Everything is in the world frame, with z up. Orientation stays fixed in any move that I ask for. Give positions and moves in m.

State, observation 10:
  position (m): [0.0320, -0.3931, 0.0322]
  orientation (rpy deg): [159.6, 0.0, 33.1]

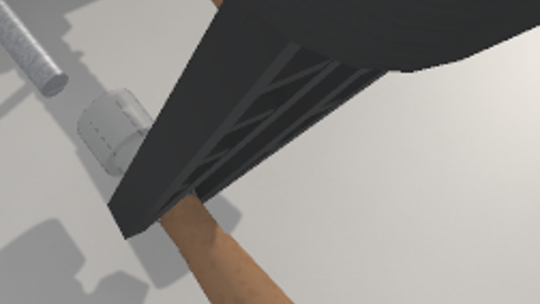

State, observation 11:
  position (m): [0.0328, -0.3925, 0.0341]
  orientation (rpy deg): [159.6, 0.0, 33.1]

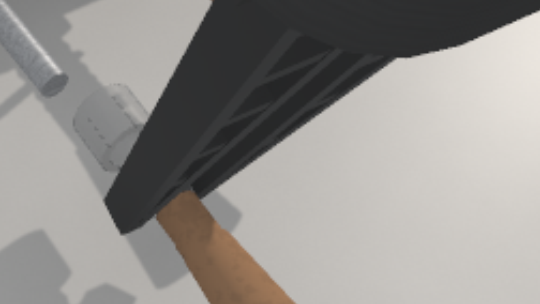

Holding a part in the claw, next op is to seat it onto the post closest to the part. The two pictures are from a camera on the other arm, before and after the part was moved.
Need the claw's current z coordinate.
0.0341 m
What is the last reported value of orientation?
[159.6, 0.0, 33.1]
